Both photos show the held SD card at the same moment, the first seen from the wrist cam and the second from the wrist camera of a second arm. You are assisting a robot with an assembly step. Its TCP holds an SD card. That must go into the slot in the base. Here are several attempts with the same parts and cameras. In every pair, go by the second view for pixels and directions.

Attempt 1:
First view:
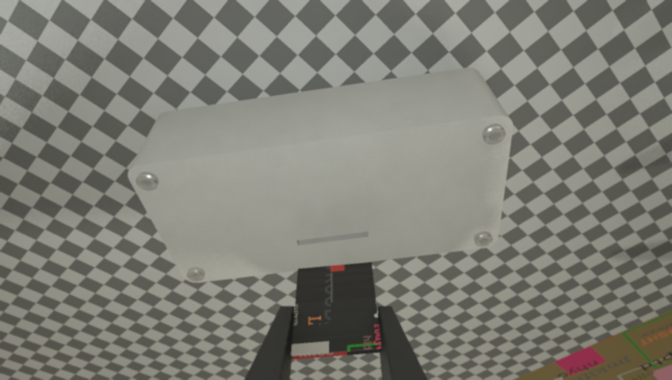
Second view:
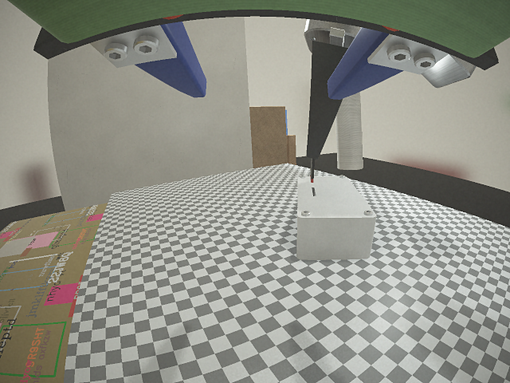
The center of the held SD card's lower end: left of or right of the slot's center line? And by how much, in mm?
2.0 mm left
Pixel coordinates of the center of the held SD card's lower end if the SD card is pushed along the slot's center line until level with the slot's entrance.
(311, 191)

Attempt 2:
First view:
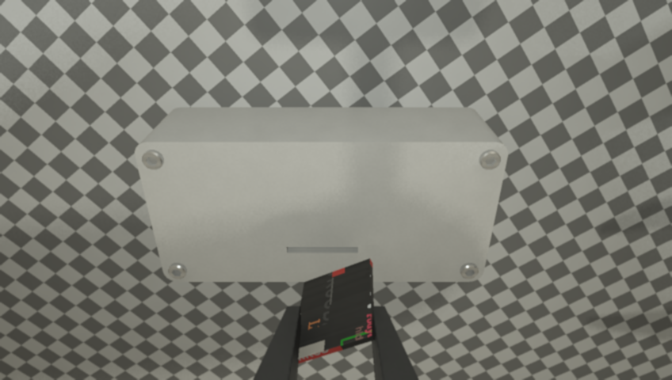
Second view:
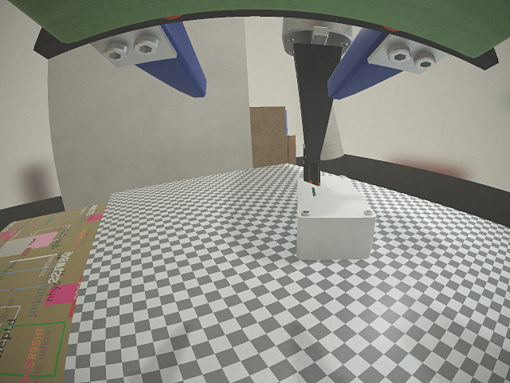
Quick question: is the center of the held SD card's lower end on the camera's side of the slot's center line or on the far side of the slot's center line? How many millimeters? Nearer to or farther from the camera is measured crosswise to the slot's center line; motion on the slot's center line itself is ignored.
5.3 mm to the camera's side
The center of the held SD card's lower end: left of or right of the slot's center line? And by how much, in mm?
2.1 mm left
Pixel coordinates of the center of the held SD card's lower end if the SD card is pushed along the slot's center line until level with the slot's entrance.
(311, 193)

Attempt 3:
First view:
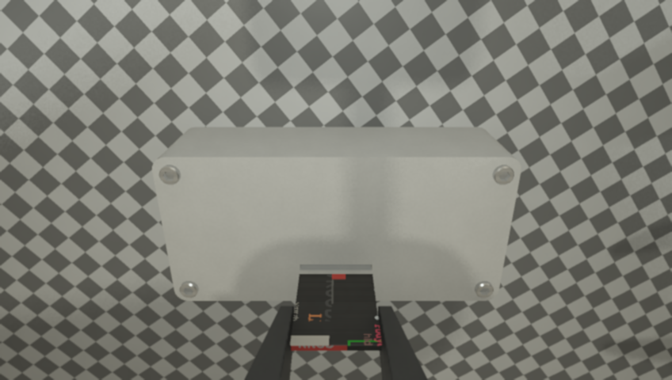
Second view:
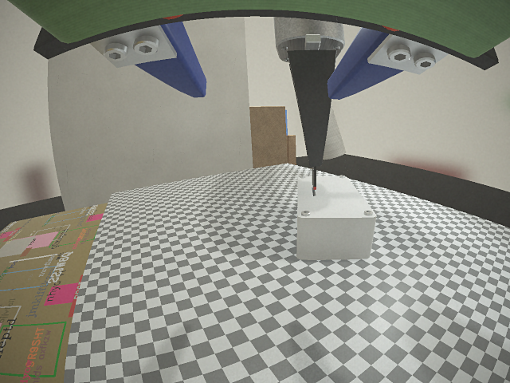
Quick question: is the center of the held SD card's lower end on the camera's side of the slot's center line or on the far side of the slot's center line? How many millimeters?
0.0 mm
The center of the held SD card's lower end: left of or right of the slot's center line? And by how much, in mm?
0.0 mm
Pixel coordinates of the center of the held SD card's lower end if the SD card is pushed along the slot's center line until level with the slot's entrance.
(313, 191)
